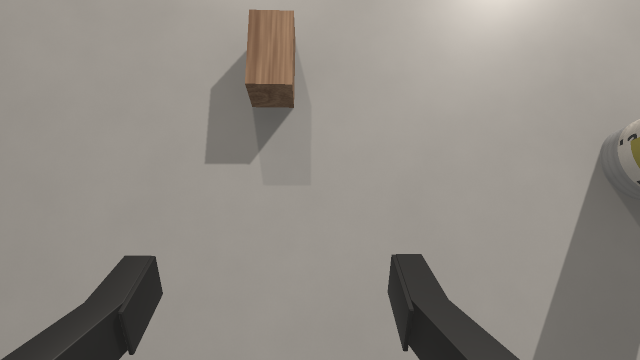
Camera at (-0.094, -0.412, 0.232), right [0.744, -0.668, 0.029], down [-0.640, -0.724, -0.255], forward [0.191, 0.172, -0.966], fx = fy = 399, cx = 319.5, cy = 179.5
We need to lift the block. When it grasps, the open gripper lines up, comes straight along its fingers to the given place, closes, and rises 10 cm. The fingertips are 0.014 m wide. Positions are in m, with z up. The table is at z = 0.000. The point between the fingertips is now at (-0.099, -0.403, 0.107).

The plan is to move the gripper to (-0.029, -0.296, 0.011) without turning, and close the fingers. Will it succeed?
Yes
